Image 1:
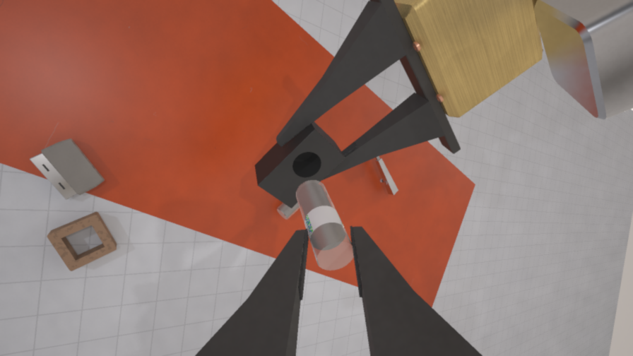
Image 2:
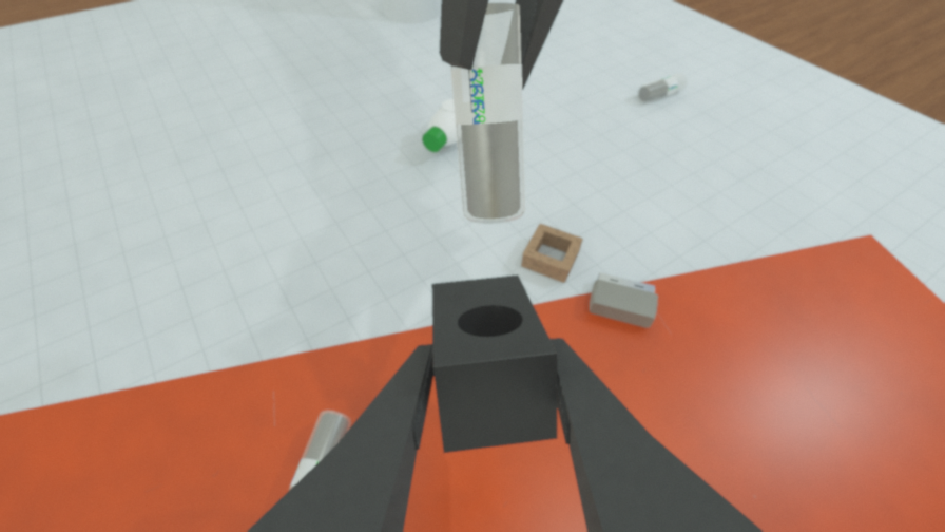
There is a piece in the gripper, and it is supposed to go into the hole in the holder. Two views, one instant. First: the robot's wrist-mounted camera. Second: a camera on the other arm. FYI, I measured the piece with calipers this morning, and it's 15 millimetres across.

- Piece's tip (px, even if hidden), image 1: (310, 191)
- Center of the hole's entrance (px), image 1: (307, 165)
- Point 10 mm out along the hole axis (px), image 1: (310, 174)
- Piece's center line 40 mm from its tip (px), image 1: (333, 249)
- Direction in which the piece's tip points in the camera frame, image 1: [-0.24, -0.52, 0.82]
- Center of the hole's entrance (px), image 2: (490, 320)
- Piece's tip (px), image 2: (494, 215)
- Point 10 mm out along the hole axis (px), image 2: (487, 284)
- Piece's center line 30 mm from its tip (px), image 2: (486, 81)
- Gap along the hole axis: 26.6 mm
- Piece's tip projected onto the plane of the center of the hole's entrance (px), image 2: (499, 313)
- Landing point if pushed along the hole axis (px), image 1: (300, 165)

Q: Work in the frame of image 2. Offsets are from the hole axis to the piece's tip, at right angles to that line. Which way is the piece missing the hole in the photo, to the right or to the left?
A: It's missing it to the right.

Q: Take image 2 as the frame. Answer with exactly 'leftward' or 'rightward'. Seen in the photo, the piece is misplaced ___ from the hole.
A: rightward

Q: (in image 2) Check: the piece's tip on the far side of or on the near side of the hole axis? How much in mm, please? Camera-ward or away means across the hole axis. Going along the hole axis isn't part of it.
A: Far side, 3.1 mm

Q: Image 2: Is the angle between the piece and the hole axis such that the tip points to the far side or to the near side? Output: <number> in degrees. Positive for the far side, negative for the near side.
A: 0.0

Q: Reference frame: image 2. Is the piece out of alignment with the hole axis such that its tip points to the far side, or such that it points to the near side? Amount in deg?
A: 0.0°
